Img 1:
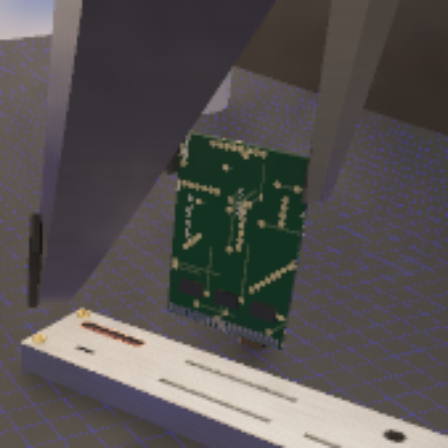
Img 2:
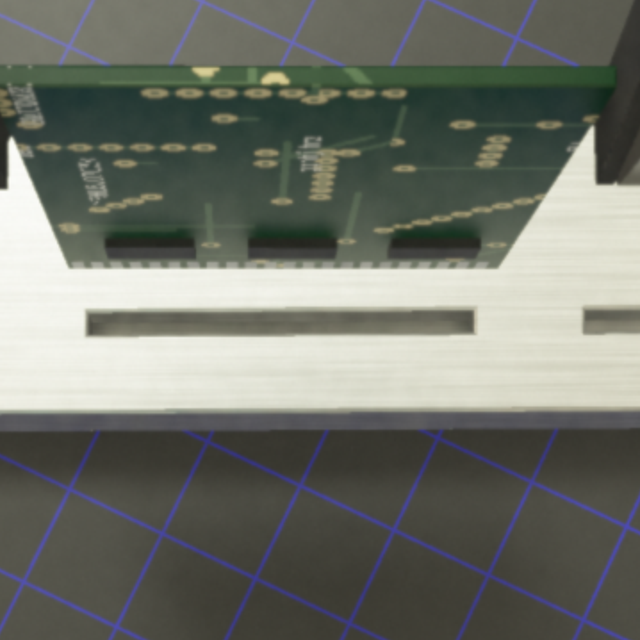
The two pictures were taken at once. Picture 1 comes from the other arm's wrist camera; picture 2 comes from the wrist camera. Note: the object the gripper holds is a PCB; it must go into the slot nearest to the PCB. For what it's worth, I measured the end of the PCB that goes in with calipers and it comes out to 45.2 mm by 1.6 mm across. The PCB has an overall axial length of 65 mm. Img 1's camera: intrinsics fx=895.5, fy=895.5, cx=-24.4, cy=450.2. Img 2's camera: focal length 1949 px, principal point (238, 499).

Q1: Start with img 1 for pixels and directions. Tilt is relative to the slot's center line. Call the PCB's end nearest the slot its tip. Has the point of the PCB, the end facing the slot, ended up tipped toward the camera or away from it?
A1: Away from it
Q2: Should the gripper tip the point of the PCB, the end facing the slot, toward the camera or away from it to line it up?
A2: Toward the camera
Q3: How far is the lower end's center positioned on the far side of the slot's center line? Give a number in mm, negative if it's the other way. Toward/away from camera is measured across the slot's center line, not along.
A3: -0.2
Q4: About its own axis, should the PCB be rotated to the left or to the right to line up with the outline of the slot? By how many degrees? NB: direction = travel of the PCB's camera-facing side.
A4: right, 0.2 deg
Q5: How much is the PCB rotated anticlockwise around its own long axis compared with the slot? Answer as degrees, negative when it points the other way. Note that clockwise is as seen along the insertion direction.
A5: -0.2
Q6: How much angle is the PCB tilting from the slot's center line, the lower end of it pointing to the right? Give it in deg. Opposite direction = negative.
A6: 0.5
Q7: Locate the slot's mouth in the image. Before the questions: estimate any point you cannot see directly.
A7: (213, 399)
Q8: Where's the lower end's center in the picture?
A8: (222, 329)
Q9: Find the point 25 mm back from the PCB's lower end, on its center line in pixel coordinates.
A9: (230, 264)
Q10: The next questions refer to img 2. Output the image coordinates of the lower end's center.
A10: (283, 262)
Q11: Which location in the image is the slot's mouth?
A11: (280, 321)
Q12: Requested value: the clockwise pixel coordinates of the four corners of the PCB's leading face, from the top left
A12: (71, 254), (494, 254), (494, 269), (71, 269)
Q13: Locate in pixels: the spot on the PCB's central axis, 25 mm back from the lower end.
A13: (289, 206)
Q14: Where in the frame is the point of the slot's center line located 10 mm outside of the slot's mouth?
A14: (281, 302)
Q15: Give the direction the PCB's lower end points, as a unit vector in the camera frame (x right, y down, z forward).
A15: [0.00, 0.08, 1.00]
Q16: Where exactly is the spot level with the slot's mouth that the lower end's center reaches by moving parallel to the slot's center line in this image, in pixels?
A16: (281, 323)
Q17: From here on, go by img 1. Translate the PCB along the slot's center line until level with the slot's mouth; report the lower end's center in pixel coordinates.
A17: (213, 399)
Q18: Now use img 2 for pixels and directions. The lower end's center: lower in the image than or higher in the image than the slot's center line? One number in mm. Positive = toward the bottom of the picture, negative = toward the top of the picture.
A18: 0.2
